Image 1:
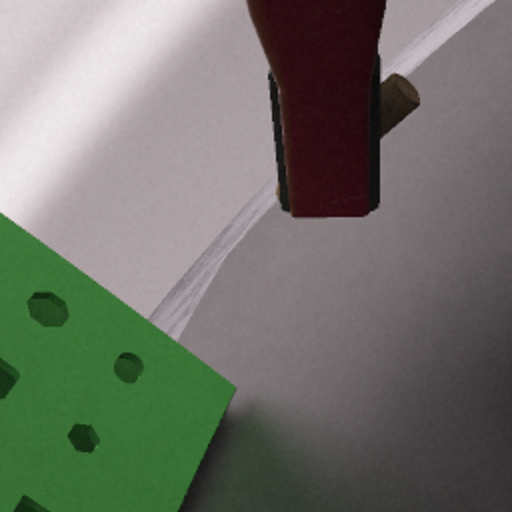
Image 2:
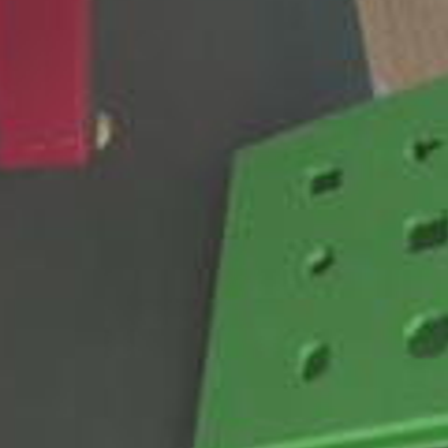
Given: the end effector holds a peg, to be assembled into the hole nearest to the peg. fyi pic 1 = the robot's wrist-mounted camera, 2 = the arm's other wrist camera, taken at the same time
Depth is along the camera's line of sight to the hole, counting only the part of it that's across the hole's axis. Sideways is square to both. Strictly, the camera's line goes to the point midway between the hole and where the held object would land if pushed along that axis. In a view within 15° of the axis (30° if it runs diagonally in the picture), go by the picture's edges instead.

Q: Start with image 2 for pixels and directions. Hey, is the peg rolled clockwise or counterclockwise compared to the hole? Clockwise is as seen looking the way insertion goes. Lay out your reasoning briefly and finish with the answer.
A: Across its leading end, its midline runs from (80, 148) to (110, 126)
Matched to the hole, that would run from (80, 145) to (110, 129)
So it's rolled about 15° counterclockwise
So: Counterclockwise
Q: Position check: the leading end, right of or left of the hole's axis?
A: Right
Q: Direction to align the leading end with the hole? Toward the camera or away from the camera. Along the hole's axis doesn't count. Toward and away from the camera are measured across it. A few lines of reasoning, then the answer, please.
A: Image 2: leading end at (95, 137), hole at (313, 359)
Image 1: leading end at (288, 197), hole at (129, 367)
Let g be the gap along the axis, d the offset away from image 2's camera, and s the offset to the right in image 2
s ≈ 1.5 mm
In image 2 it looks 44.5 mm out along the axis: 0.71 g + 0.71 d = 44.5
In image 1 it looks 40.4 mm out along the axis: 0.69 g - 0.52 d - 0.5 s = 40.4
Solving: g = 60.9 mm, d = 1.7 mm
So: Toward
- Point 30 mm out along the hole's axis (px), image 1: (197, 289)
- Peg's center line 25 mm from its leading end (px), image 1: (389, 103)
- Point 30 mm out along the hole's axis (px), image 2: (220, 267)
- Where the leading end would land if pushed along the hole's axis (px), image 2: (313, 348)
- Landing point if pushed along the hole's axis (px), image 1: (124, 374)
